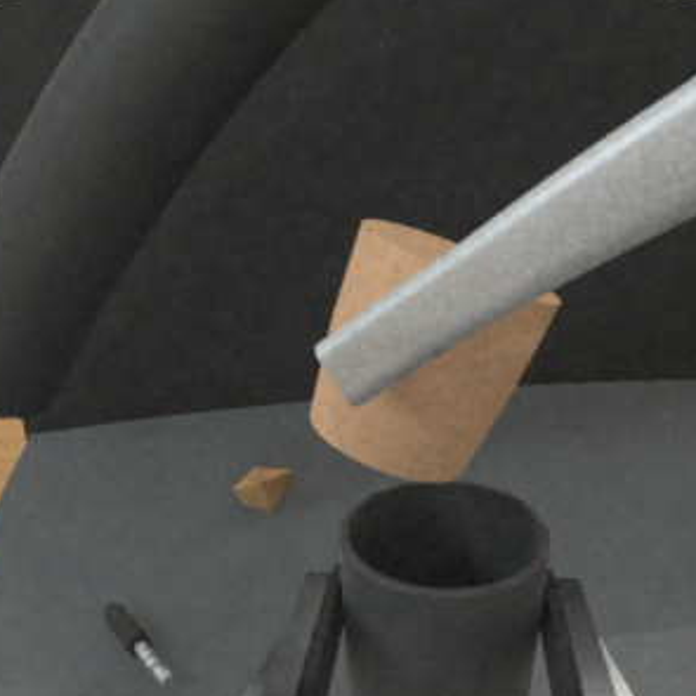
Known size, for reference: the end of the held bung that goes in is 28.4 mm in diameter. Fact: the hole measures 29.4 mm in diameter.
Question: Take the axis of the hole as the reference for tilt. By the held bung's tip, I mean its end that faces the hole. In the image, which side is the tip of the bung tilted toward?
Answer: Left
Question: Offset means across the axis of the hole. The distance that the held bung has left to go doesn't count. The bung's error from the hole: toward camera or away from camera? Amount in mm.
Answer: Away from camera, 8.6 mm.
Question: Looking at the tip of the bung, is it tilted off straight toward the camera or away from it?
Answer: Toward
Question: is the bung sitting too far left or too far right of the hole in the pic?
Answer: too far left
